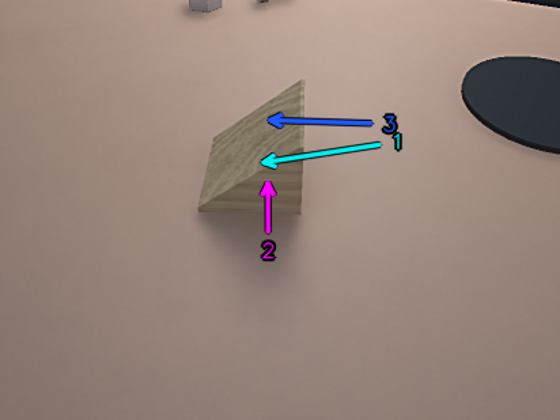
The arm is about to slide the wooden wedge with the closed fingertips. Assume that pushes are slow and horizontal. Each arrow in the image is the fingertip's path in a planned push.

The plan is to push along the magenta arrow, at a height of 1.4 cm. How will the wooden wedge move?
It slides along with almost no turn.
